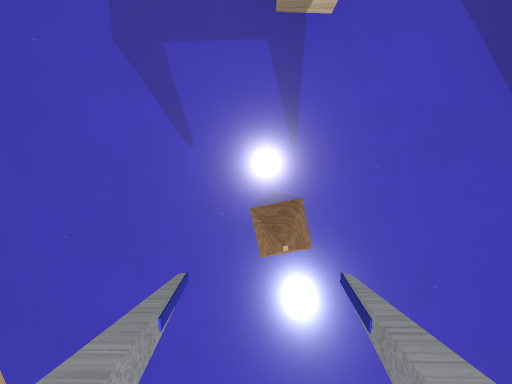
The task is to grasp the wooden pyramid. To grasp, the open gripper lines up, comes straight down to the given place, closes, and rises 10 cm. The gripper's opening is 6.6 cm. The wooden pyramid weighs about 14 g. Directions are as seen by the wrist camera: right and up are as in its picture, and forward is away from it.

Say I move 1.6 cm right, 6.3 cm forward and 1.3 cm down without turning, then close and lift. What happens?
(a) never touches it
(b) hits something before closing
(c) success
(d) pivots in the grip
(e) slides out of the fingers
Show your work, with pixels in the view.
Open fingertips: [235, 265] and [333, 265]
Their height above the table: 2.5 cm
Way in: clear.
Between the pads: nothing. They close 0.6 cm to the side of it.
Answer: a
